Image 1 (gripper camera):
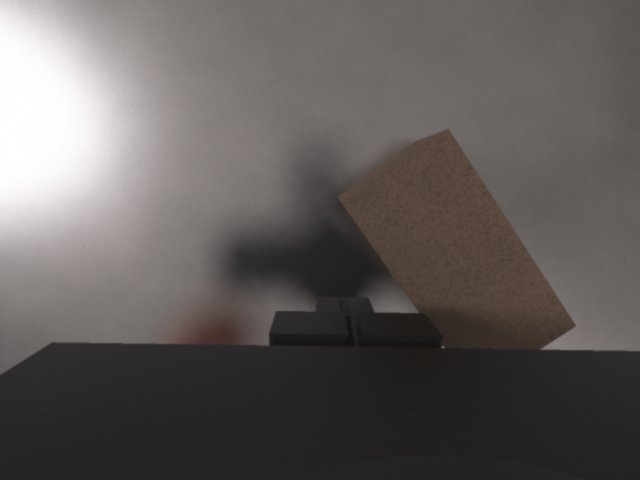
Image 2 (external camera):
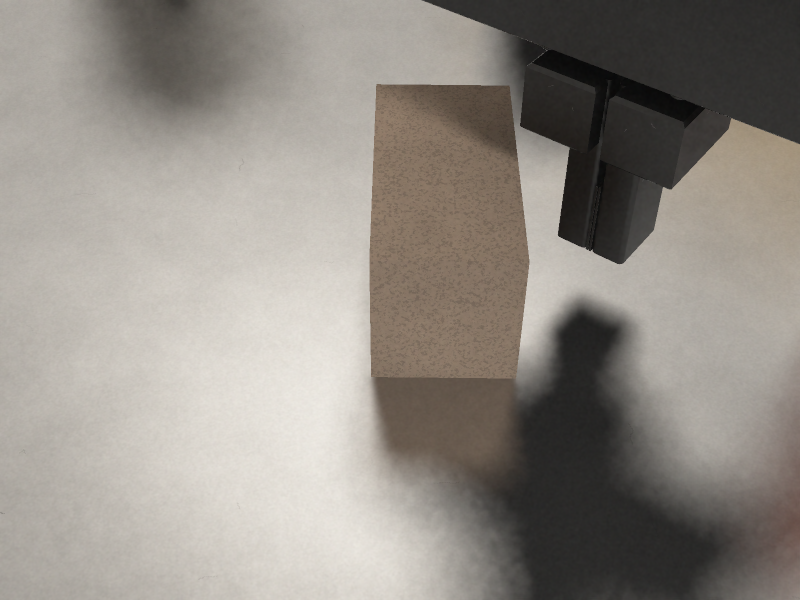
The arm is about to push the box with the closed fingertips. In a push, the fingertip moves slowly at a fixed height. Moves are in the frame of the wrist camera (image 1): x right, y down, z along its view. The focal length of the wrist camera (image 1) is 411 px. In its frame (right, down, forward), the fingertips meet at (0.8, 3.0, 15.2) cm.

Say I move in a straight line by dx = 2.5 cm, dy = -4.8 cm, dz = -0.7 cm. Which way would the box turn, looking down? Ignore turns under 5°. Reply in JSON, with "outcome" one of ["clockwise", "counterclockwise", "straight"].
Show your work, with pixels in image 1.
The push goes from (341, 321) to (414, 190).
In image 1, it goes mostly up.
The center of mass is at (443, 254).
The push's line passes left of the center of mass.
Pushing up, left of the center of mass, turns it clockwise.
Answer: {"outcome": "clockwise"}
